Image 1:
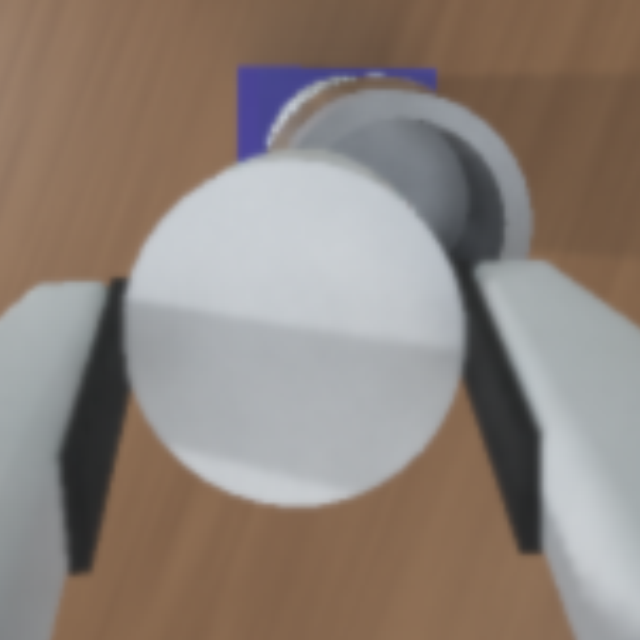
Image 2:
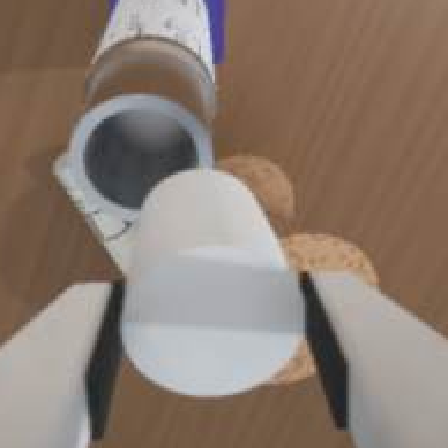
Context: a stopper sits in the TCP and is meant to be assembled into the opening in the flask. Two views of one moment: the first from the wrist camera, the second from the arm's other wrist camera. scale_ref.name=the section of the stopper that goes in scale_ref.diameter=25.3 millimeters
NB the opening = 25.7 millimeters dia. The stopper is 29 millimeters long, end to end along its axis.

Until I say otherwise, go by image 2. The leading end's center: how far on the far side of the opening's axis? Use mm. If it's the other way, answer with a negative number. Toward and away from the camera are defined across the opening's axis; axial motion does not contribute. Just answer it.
-1.5
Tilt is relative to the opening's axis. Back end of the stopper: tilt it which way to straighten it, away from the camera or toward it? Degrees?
Away from the camera, 3°
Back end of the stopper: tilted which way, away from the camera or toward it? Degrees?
Toward the camera, 3°
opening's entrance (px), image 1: x=402, y=221
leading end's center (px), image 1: x=304, y=258
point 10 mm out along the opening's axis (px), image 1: x=410, y=232
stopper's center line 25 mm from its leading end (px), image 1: x=294, y=318
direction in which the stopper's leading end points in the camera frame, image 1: [0.07, 0.01, 1.00]
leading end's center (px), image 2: x=199, y=223
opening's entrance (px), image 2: x=141, y=161
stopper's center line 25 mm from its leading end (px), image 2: x=211, y=306
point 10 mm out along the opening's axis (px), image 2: x=137, y=183
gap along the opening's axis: 26.6 mm
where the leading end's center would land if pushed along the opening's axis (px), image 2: x=197, y=158
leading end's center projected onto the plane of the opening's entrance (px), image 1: x=300, y=226
